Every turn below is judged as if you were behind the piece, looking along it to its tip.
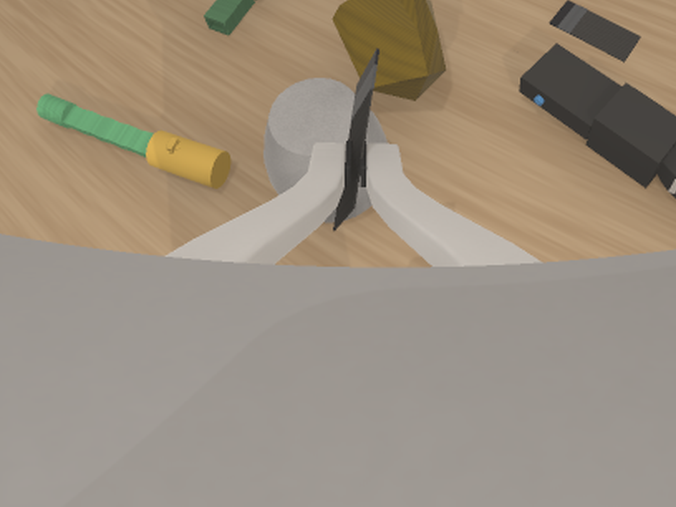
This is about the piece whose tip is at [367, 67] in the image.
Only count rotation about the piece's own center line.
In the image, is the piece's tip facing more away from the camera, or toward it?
away
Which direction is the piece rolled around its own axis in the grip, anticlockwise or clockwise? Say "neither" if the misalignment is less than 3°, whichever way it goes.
clockwise
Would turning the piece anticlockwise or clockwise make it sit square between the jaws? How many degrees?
15.1° anticlockwise
